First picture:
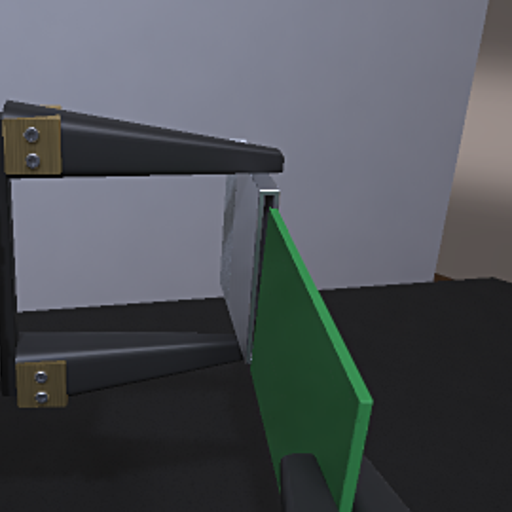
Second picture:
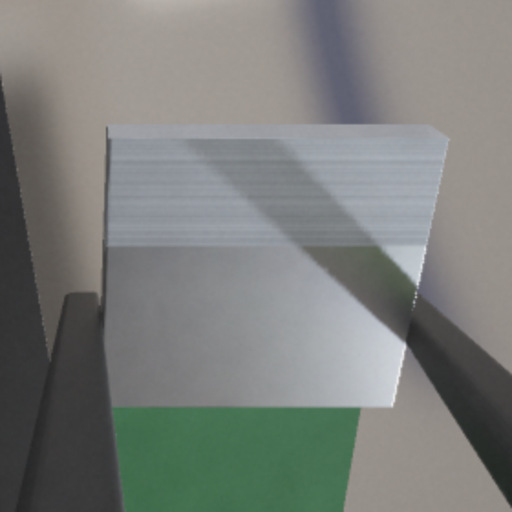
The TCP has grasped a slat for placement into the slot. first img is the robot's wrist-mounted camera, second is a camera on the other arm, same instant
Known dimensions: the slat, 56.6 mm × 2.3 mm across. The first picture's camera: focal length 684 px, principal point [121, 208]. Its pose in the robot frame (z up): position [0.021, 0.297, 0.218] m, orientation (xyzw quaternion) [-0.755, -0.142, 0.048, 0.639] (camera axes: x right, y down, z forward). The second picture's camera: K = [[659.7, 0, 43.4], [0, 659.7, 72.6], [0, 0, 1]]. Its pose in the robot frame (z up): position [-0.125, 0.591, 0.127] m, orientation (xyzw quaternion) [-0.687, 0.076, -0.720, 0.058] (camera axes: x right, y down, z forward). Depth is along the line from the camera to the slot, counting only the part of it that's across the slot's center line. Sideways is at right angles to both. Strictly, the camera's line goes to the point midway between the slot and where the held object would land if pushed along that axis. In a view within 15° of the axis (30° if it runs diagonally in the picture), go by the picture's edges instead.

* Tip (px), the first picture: [262, 292]
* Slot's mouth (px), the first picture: [262, 281]
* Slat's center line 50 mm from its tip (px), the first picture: [294, 387]
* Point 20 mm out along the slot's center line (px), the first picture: [275, 312]
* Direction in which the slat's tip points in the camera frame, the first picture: [0.04, -0.35, 0.94]
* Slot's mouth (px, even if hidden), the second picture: [242, 395]
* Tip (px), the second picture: [228, 402]
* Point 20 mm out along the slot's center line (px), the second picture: [233, 467]
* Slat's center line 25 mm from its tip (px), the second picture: [218, 495]
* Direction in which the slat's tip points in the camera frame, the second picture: [0.01, -0.96, -0.27]
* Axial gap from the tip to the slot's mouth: 2 mm
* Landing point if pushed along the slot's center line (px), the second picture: [228, 395]
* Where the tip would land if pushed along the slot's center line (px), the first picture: [261, 289]
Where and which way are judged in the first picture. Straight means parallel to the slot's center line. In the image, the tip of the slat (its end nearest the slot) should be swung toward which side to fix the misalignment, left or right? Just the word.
left
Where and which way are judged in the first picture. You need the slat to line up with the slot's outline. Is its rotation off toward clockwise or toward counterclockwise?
It's off toward clockwise.
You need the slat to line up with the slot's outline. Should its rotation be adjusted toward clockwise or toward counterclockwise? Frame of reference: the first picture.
It should be adjusted toward counterclockwise.
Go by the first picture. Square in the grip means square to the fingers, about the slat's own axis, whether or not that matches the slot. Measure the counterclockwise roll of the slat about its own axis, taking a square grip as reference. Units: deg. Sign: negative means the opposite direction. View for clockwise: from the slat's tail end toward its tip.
-2
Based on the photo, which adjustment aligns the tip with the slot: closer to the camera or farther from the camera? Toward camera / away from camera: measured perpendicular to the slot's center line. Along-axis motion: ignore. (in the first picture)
Closer
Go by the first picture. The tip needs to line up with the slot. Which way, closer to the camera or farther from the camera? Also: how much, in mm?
Closer, 3 mm
